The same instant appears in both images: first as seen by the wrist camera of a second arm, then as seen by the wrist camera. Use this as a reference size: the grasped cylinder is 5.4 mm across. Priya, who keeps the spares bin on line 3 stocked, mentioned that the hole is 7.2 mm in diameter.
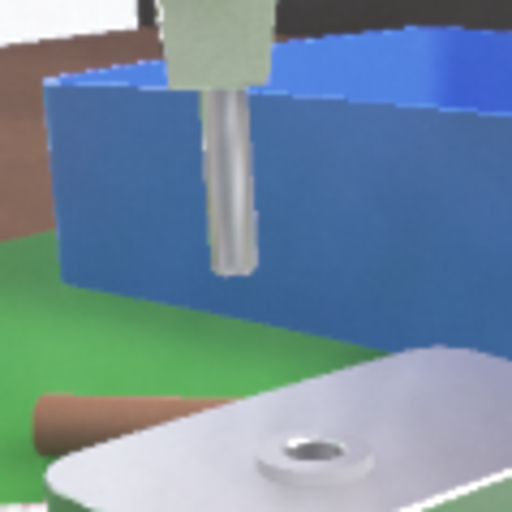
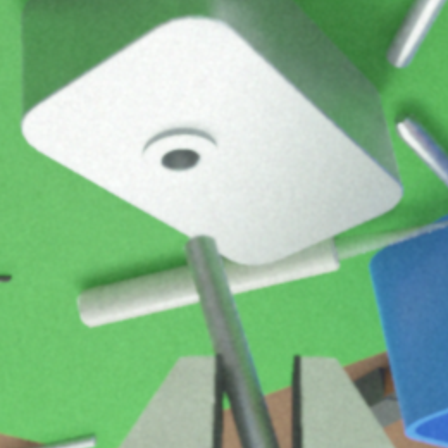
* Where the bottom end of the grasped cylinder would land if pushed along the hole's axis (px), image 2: (185, 131)

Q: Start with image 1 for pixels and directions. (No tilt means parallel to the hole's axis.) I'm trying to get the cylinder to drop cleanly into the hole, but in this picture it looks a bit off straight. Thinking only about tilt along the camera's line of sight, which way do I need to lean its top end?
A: Toward the camera

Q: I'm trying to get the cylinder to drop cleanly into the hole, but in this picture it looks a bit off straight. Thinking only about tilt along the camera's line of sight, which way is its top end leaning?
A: Away from the camera
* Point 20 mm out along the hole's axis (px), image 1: (308, 288)
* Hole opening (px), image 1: (313, 449)
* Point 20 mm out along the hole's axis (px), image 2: (191, 255)
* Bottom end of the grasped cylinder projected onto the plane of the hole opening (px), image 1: (244, 449)
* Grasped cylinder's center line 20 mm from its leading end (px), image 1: (224, 103)

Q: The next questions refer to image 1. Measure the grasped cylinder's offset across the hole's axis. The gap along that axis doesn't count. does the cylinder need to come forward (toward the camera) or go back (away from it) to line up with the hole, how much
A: forward, 0.7 mm

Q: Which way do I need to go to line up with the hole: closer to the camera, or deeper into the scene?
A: Closer to the camera.
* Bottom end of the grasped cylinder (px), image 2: (198, 239)

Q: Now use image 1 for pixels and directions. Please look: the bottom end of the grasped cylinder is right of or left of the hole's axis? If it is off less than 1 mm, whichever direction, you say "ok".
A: Left

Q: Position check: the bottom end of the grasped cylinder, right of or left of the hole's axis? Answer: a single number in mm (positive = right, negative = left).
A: -8.3
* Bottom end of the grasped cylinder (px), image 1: (235, 274)
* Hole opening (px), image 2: (180, 160)
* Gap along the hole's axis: 21.8 mm
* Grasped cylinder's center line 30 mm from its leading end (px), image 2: (249, 410)

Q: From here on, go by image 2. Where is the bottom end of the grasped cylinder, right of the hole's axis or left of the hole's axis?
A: Right

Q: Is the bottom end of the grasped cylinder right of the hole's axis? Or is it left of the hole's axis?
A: Right
